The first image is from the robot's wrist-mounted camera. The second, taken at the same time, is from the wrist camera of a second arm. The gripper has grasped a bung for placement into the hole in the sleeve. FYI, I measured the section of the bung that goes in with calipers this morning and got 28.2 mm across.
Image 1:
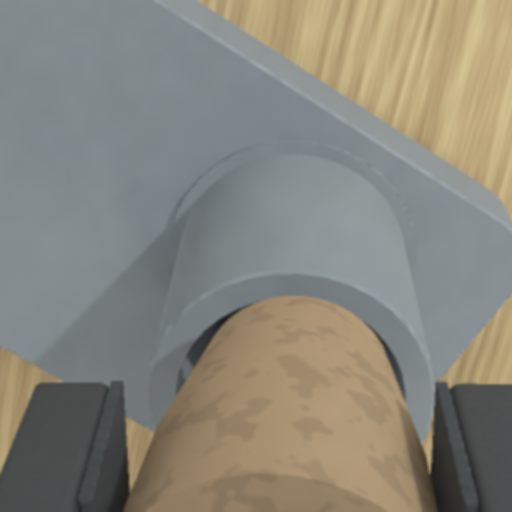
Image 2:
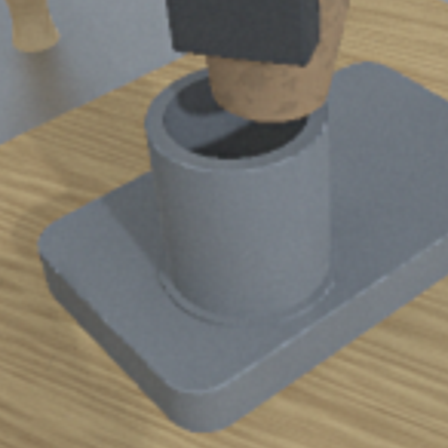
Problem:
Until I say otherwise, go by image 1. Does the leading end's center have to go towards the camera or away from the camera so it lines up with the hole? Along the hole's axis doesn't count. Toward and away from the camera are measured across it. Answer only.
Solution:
Away
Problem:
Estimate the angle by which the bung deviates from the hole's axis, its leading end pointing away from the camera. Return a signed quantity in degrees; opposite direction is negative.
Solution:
3
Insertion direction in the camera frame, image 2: [0.05, 0.73, 0.68]
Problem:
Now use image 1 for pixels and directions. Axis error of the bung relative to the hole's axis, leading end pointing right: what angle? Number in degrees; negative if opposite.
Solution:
3
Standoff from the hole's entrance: 7.7 mm
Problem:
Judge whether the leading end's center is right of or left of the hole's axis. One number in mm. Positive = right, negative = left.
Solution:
0.7
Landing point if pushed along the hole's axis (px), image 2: (272, 120)
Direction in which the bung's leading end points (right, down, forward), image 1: [0.07, -0.28, 0.96]
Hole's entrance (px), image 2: (236, 113)
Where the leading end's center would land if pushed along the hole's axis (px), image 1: (296, 347)
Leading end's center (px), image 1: (296, 382)
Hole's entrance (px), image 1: (290, 400)
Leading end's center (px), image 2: (270, 88)
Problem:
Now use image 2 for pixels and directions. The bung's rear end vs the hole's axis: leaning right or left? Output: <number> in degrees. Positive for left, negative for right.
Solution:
-3
